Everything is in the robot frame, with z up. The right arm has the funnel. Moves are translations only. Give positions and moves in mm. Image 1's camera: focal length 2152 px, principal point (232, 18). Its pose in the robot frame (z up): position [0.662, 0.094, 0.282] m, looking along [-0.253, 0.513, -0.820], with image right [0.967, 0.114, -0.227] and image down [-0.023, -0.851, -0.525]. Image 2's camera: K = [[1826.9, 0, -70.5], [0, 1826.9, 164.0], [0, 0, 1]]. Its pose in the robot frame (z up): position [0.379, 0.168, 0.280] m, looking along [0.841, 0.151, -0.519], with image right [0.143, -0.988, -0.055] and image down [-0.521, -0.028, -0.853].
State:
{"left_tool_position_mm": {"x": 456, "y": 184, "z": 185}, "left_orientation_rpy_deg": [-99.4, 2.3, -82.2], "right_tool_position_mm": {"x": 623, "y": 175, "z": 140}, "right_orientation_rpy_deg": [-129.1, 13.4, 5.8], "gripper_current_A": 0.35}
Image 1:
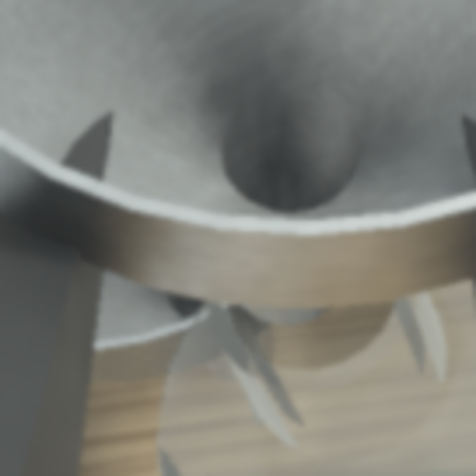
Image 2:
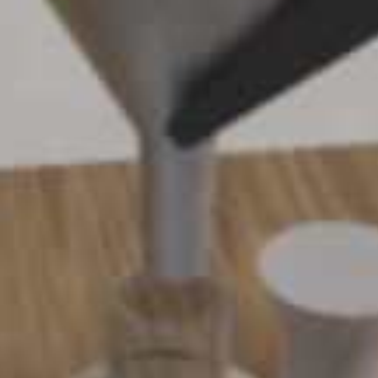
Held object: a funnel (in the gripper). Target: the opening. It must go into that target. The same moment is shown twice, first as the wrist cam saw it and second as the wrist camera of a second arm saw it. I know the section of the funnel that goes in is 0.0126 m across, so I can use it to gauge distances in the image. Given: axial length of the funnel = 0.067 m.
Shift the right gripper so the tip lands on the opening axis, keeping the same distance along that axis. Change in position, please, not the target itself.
{"x": 1, "y": 1, "z": 0}
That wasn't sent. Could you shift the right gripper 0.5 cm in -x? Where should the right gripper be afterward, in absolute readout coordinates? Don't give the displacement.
{"x": 618, "y": 175, "z": 140}
